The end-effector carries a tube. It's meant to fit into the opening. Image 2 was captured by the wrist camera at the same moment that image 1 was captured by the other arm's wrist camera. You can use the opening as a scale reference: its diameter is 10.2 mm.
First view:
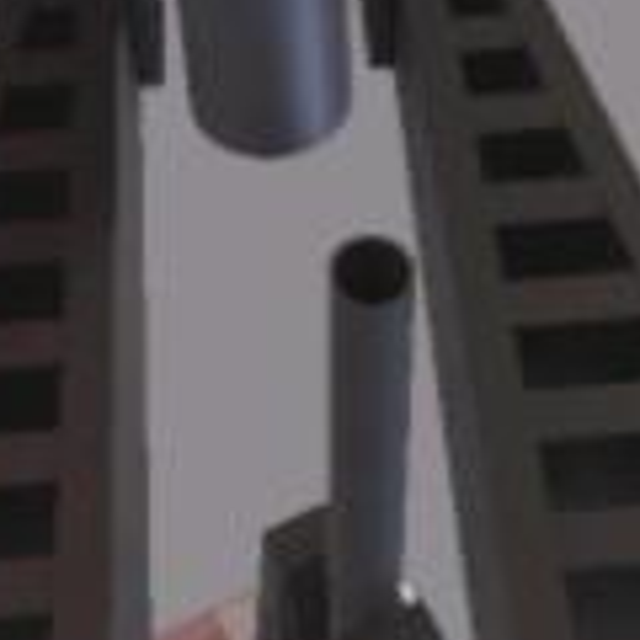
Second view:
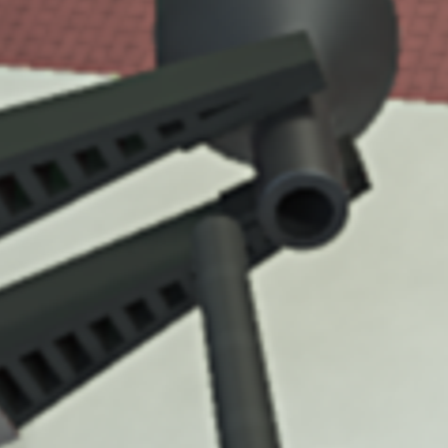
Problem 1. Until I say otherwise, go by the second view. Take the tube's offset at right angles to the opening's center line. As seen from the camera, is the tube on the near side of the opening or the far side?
near
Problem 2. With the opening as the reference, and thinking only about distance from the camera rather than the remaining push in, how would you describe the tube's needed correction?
Further from the camera
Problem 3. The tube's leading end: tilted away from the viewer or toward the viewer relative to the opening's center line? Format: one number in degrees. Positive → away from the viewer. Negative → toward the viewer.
-1
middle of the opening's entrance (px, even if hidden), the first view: [271, 97]
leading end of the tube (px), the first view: [371, 271]
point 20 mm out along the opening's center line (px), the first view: [283, 231]
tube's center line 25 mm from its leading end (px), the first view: [368, 416]
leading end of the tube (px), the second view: [216, 238]
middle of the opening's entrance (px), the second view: [304, 213]
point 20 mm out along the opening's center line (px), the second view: [315, 277]
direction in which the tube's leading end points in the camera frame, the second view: [-0.13, -0.67, 0.73]
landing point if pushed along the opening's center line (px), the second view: [214, 205]
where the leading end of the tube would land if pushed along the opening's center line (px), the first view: [368, 198]
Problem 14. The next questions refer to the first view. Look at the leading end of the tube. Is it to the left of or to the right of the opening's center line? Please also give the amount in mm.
8.3 mm right
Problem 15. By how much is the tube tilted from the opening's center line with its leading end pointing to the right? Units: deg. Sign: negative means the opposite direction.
2
